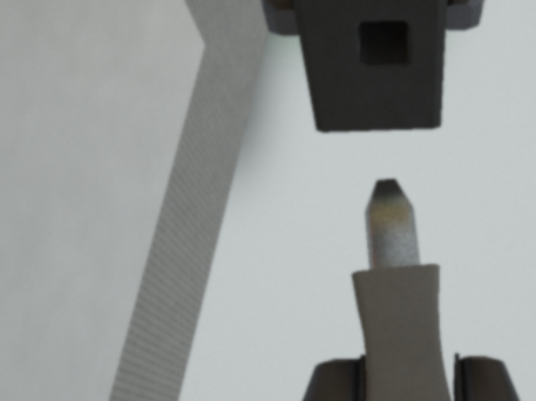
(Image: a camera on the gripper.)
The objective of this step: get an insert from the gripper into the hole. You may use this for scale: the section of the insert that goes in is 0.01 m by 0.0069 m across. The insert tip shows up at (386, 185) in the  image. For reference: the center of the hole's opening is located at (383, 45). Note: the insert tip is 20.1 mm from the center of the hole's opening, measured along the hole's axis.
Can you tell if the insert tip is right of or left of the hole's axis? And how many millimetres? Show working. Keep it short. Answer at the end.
Tip at (386, 185), hole at (383, 45)
Gap along the axis ≈ 20.1 mm
Pushed straight in, it lands at (383, 71)
Its miss has a component of 1.1 px left
Scale that way ≈ 6.59 px/mm
Offset = 1.1 / 6.59 = 0.2 mm
Answer: left, 0.2 mm

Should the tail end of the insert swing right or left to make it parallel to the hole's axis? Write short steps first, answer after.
Tip at (386, 185)
30 mm back along its center line: (406, 394)
If it were straight, that would be at (391, 392)
The difference has a component of 15.1 px right
At about 7.83 px/mm, that's 15.1 / 7.83 = 1.9 mm
Its tail end leans asin(1.9 / 30) = 4° that way, so its tip points left
Answer: left

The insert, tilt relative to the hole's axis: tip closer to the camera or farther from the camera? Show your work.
If it were straight, the insert would be seen about 61° from end-on
It's seen about 64° from end-on
Its tail end leans 64 - 61 = 3° farther from the camera, so its tip points closer to the camera
Answer: closer

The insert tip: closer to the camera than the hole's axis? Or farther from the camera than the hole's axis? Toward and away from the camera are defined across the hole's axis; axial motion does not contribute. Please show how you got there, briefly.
Tip at (386, 185), hole at (383, 45)
Gap along the axis ≈ 20.1 mm
Pushed straight in, it lands at (383, 71)
Its miss has a component of 26.1 px farther from the camera
Scale that way ≈ 3.95 px/mm
Offset = 26.1 / 3.95 = 6.6 mm
Answer: farther
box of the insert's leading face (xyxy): [375, 177, 396, 192]
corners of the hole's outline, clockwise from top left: (356, 23), (409, 21), (409, 65), (360, 67)
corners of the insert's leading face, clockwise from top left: (375, 179), (396, 177), (396, 190), (376, 192)
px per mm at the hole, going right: 6.7
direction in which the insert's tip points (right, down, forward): [-0.10, -0.88, 0.45]
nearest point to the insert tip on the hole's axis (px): (387, 162)
